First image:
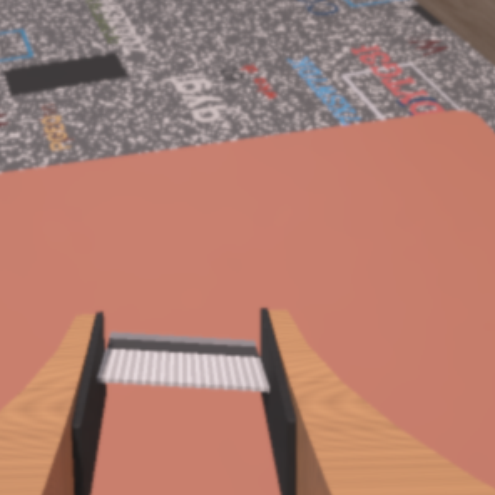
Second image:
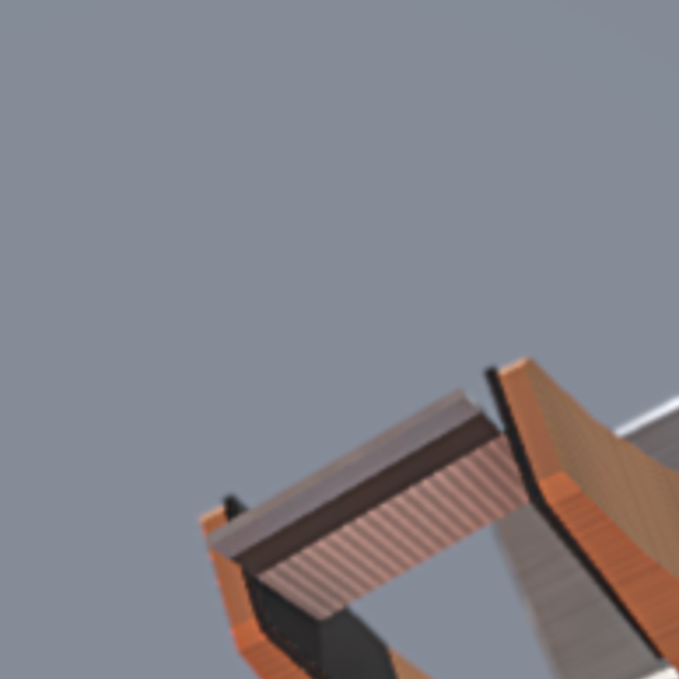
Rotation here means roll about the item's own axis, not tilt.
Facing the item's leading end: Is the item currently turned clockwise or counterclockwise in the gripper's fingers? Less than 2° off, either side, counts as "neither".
Counterclockwise
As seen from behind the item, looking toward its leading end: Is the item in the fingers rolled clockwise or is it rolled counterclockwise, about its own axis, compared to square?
Clockwise
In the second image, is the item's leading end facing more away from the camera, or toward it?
Toward
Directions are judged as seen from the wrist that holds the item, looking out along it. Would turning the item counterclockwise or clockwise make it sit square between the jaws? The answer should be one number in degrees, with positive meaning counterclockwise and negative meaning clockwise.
5
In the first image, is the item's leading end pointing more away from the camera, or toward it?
Away
